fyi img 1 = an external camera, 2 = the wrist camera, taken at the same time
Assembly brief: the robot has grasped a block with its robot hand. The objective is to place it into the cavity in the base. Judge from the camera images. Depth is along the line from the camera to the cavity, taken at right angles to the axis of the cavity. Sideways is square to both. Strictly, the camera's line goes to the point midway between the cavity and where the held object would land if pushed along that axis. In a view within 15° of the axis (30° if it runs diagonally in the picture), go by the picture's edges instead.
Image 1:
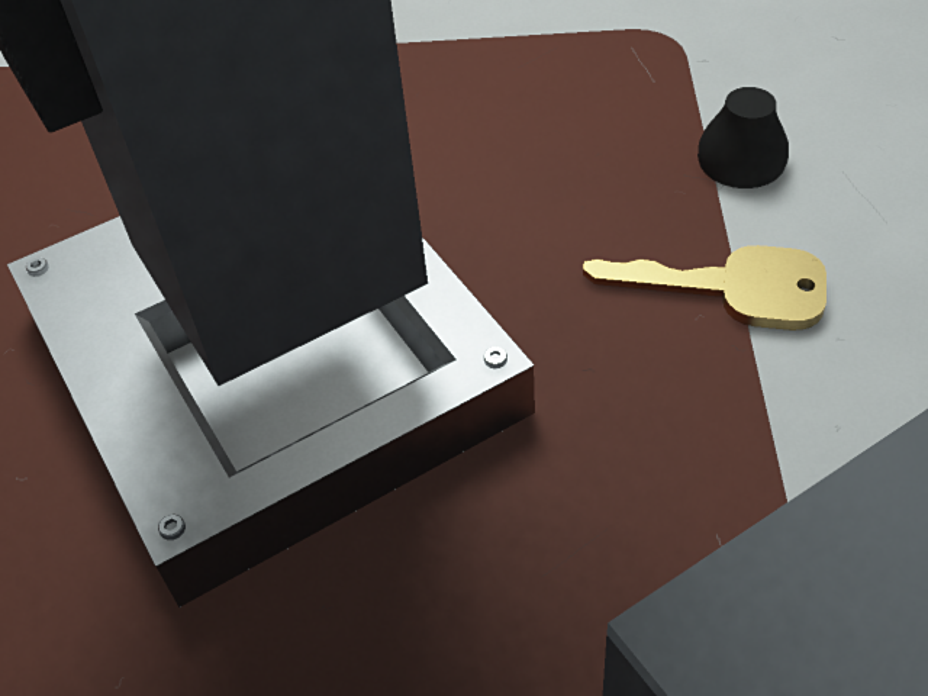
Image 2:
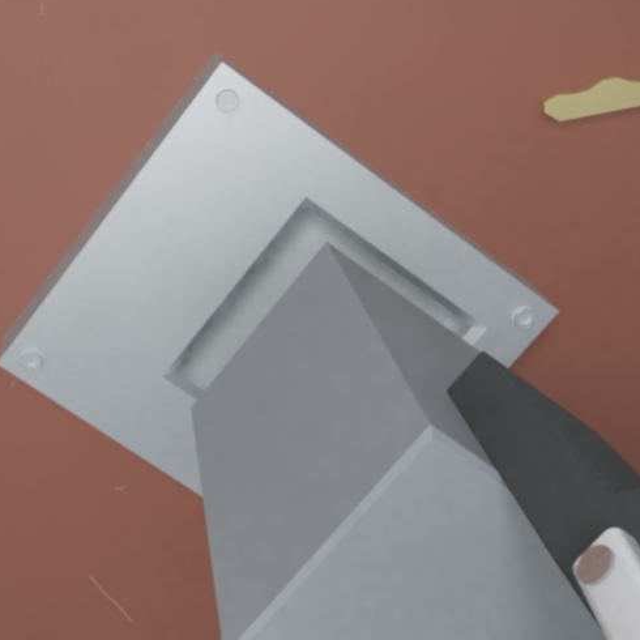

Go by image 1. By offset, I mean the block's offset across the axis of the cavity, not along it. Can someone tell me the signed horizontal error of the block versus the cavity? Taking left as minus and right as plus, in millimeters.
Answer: +1.1 mm

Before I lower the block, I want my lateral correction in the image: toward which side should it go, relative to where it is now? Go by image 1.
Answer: The left.

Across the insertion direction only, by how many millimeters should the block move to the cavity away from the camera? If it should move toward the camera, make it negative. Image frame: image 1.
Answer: -0.9 mm

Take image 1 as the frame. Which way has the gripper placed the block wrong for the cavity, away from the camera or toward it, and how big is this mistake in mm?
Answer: Away from the camera, 0.9 mm.

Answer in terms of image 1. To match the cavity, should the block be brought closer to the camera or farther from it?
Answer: Closer
